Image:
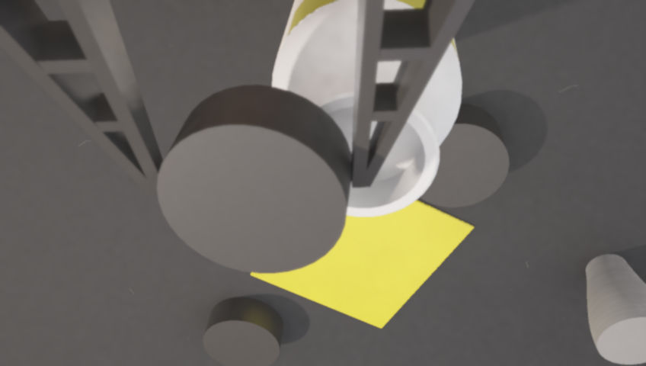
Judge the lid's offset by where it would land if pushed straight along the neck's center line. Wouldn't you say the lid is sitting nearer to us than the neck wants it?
No

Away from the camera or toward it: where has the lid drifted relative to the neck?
Away from it

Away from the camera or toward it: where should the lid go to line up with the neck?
Toward it

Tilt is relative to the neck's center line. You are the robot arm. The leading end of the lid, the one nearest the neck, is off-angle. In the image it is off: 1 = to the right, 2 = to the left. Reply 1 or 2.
1

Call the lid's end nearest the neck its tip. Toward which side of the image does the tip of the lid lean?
Right

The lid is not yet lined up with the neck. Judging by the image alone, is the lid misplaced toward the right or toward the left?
Toward the left

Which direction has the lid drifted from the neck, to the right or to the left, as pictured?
It has drifted to the left.

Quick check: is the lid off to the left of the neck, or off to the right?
It's off to the left.
